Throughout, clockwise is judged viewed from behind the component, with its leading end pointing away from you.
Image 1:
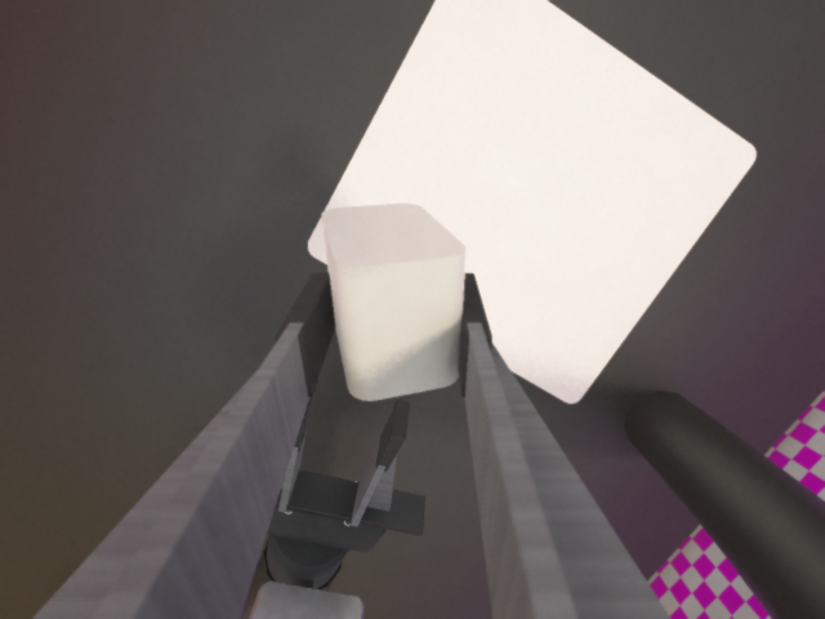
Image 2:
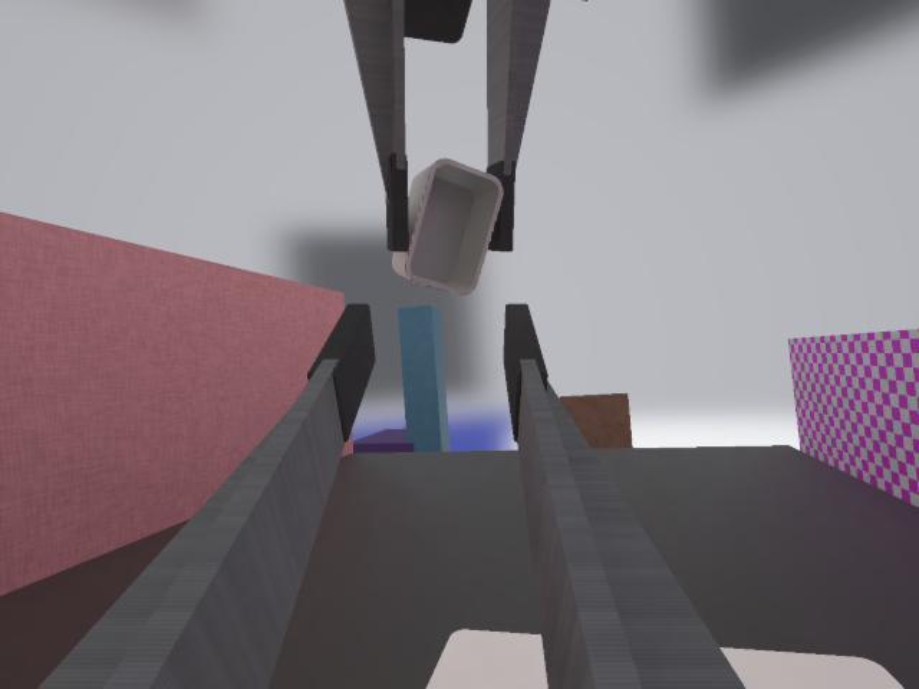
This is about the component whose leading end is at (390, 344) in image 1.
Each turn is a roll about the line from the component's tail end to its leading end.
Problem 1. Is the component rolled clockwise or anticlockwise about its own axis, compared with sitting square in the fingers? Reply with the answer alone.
anticlockwise
